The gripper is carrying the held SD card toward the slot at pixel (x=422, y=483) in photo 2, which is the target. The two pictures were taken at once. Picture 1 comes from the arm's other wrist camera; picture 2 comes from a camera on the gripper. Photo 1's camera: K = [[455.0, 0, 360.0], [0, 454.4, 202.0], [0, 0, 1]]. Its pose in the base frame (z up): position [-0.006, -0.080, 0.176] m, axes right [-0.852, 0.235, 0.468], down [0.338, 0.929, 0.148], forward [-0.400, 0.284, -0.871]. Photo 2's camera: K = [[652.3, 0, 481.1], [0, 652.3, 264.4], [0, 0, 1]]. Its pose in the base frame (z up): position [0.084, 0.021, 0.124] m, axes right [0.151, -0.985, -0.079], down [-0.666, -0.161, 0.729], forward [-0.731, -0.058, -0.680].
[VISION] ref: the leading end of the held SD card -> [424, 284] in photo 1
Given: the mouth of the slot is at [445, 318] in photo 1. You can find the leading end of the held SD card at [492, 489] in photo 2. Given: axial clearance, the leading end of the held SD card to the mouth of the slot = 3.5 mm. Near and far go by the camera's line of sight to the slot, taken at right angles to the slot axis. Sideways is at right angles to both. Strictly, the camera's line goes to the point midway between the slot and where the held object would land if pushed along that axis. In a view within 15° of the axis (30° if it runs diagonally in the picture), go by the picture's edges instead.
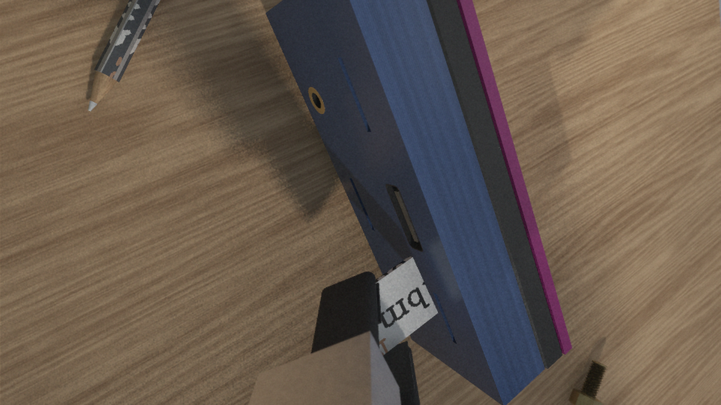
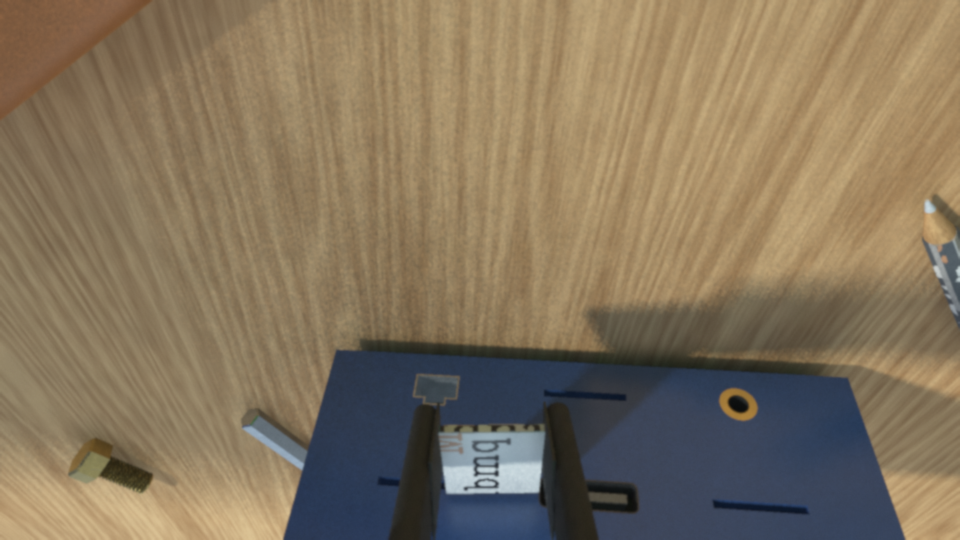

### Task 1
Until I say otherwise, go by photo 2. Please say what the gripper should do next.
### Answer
Twist the held SD card 5° clockwise, as seen from its rear end. Shift the held SD card 18.4 mm to the left and 5.7 mm further from the camera. Then guide it straight in.
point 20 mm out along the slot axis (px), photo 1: [404, 350]
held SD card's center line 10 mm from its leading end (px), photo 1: [402, 300]
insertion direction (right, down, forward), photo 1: [0.80, -0.49, 0.35]
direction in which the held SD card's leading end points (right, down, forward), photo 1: [0.80, -0.49, 0.35]
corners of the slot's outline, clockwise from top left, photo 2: [378, 476], [467, 482], [466, 491], [377, 485]
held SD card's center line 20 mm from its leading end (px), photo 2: [492, 453]
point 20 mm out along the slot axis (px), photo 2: [415, 448]
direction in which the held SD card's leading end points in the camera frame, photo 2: [0.02, 0.68, 0.73]
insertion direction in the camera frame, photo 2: [0.02, 0.68, 0.73]
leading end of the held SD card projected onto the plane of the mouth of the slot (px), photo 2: [492, 495]
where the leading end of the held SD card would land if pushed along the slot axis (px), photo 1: [431, 279]
